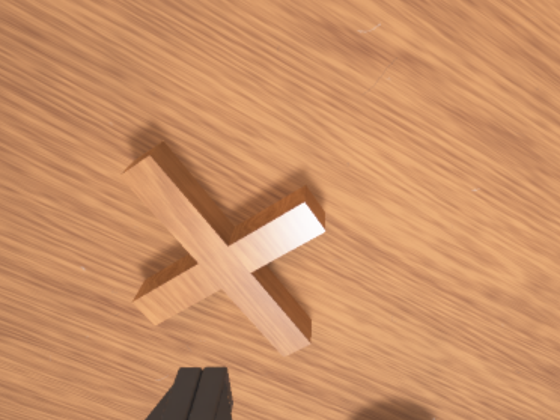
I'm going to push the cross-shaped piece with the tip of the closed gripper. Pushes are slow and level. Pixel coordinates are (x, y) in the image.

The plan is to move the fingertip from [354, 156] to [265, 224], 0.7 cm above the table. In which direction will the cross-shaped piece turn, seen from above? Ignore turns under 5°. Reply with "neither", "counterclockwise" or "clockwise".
neither
